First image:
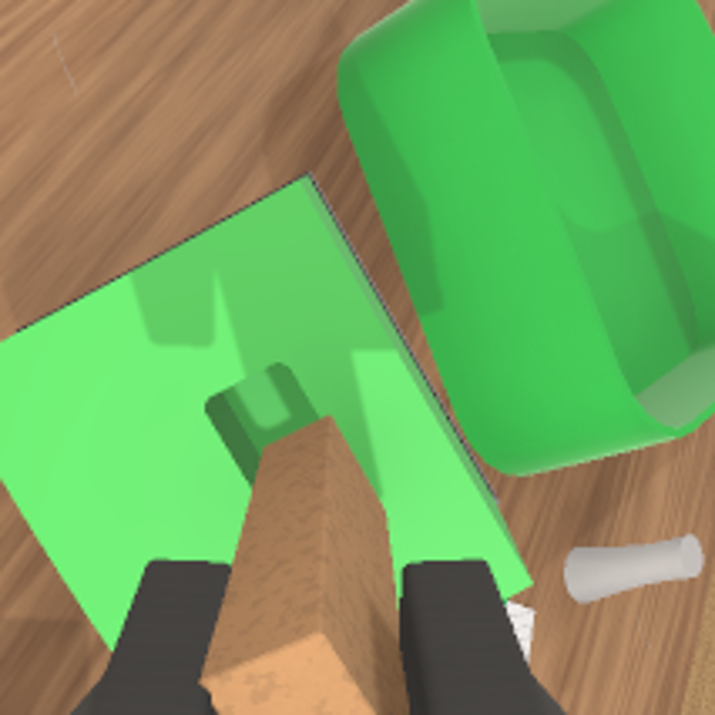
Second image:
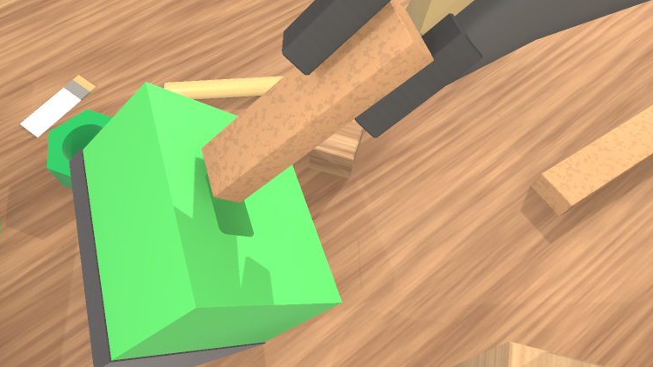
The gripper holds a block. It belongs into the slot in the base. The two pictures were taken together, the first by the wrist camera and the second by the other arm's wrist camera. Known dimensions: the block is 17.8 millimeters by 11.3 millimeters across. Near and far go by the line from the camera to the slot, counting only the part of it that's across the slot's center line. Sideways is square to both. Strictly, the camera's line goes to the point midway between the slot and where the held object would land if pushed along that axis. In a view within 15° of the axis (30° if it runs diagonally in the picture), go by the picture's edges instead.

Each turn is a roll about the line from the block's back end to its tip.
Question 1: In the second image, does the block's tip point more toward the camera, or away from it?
Away
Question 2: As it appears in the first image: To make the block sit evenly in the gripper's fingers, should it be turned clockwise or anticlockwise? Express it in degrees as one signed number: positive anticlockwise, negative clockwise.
-28
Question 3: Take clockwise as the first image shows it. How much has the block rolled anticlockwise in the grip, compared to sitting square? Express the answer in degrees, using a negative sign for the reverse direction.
28
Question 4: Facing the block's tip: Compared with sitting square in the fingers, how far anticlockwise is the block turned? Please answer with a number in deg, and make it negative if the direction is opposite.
-28
